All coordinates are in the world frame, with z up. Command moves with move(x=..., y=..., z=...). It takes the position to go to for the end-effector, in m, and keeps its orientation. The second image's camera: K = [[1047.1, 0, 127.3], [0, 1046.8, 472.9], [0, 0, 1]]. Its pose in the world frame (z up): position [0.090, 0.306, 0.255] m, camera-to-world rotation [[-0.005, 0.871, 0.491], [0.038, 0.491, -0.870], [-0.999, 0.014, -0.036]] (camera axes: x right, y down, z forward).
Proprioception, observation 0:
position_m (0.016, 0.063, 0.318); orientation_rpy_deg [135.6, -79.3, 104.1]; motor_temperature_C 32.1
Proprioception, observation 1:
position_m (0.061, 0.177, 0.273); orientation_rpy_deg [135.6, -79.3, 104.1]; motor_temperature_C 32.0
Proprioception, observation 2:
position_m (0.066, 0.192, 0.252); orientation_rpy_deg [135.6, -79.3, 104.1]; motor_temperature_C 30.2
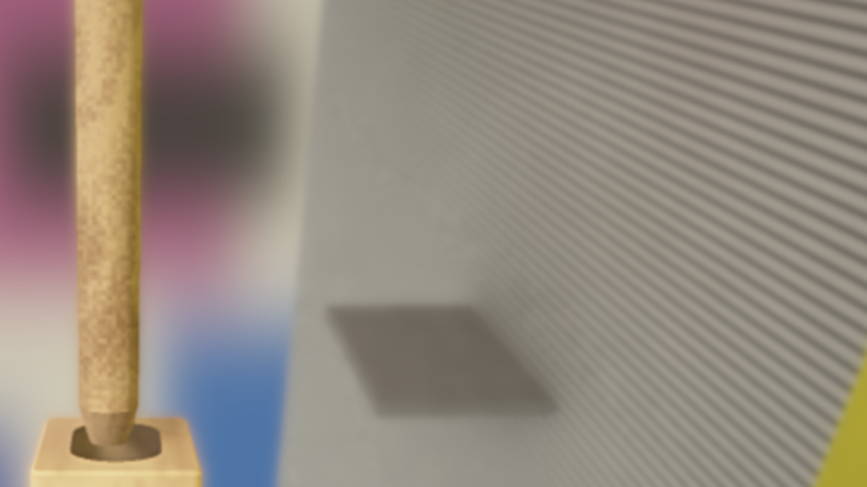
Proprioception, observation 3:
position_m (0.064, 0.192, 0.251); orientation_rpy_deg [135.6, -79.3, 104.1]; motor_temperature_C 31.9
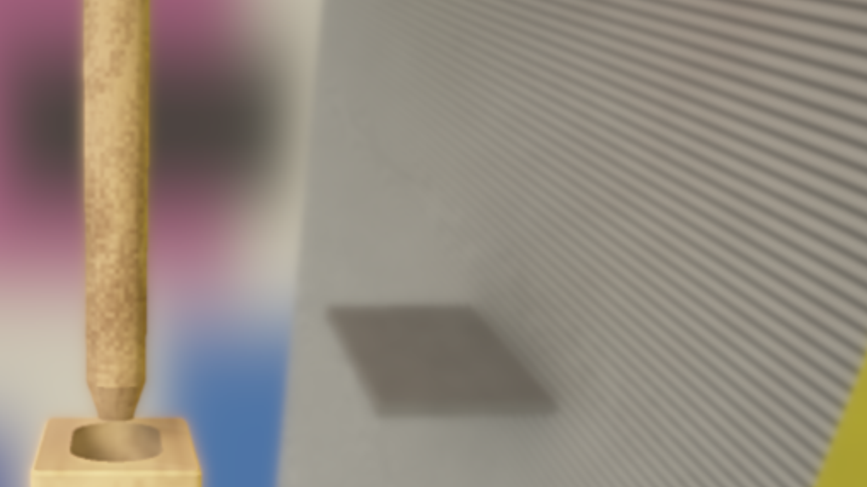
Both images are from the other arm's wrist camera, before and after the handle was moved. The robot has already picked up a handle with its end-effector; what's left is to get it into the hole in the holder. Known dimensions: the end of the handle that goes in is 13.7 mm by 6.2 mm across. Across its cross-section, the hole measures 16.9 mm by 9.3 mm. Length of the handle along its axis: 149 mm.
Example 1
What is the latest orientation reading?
[135.6, -79.3, 104.1]
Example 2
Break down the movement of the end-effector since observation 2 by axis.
(-0.002, 0.000, -0.001)
